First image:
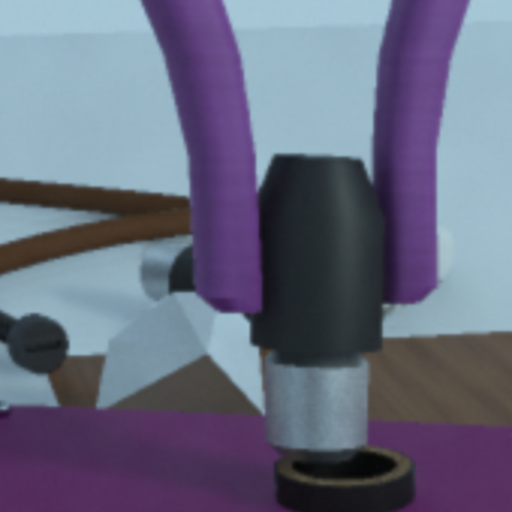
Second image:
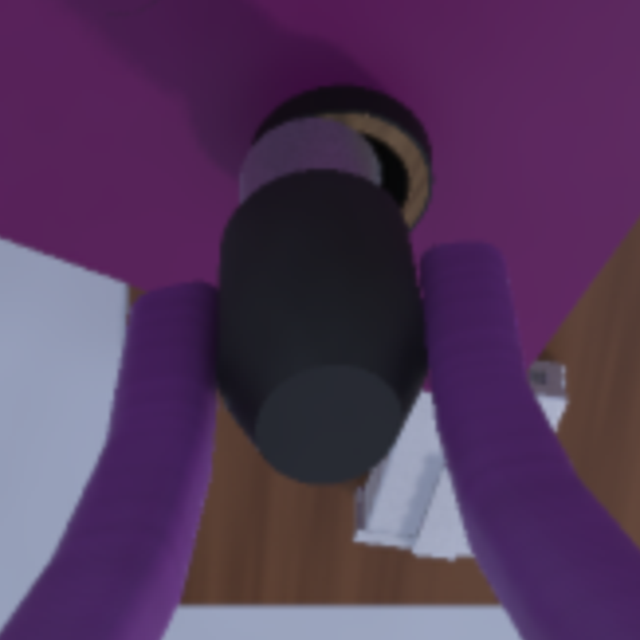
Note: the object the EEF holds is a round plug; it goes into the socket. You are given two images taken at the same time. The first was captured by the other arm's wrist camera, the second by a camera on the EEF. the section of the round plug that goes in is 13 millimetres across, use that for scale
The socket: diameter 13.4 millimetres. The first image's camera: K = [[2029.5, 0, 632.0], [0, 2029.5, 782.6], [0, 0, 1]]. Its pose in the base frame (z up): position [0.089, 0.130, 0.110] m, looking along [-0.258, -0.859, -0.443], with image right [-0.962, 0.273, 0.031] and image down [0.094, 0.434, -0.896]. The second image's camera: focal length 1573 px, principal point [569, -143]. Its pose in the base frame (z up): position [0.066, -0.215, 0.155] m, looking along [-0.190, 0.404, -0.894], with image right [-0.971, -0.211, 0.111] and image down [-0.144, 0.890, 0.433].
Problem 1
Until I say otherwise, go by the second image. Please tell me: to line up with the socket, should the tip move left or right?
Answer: Right
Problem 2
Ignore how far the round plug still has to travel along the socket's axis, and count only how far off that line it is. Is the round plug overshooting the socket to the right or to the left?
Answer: left
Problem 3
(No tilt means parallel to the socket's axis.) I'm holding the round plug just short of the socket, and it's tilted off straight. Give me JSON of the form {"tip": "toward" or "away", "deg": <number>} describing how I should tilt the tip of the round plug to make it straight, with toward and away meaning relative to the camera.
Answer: {"tip": "toward", "deg": 6.2}
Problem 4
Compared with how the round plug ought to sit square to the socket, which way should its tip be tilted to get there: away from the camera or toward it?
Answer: Toward it
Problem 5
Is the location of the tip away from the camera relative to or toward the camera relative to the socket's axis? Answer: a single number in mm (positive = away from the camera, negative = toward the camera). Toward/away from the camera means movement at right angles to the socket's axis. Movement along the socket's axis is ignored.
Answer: -3
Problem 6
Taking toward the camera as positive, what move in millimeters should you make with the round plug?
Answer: -3 mm
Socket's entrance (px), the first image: [344, 465]
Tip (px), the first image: [315, 456]
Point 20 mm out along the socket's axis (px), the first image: [339, 308]
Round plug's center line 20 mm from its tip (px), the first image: [317, 296]
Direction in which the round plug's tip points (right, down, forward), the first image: [-0.06, 0.94, 0.32]
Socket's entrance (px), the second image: [340, 186]
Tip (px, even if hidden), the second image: [309, 168]
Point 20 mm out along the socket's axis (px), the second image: [336, 331]
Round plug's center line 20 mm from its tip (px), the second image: [318, 292]
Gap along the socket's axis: 1 mm
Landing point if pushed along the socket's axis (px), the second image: [309, 164]
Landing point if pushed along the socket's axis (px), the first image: [316, 461]
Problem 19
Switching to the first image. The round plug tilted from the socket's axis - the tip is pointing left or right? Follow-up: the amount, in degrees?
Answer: Left, 2.6°
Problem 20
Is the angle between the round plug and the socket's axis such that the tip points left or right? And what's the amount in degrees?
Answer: Left, 2.6°
